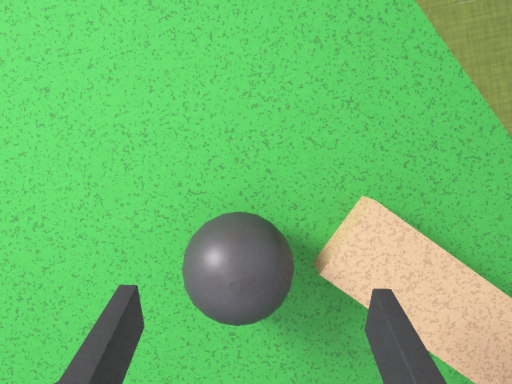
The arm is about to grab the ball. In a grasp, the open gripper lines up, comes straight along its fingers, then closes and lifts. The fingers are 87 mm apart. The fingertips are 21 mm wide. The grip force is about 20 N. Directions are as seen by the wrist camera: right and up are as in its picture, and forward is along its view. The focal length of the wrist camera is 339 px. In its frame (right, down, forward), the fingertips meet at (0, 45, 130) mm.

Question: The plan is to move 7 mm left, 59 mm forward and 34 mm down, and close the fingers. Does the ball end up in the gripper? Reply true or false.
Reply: false

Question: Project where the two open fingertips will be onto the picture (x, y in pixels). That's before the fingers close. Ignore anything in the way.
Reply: (164, 331) and (320, 334)
